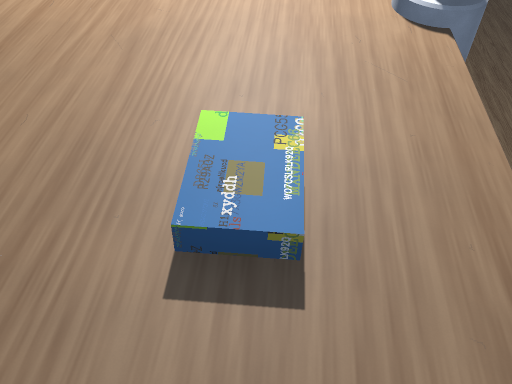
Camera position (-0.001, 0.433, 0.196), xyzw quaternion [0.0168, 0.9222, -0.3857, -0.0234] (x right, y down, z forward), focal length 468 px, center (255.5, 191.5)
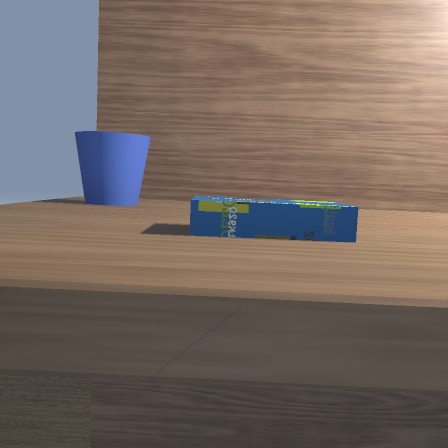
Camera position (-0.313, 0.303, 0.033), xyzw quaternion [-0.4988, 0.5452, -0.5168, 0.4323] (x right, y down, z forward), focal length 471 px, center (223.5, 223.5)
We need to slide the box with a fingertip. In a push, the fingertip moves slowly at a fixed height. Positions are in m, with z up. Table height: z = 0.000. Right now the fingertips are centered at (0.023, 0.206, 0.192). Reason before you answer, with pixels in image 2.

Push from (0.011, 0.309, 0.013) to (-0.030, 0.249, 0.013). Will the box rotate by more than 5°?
Center of mass: (268, 216)
Path: (153, 206) to (250, 214)
Looking along the push, its line passes 0.025 m right of the center of mass.
Pushing on the right turns it counterclockwise.
Answer: Yes
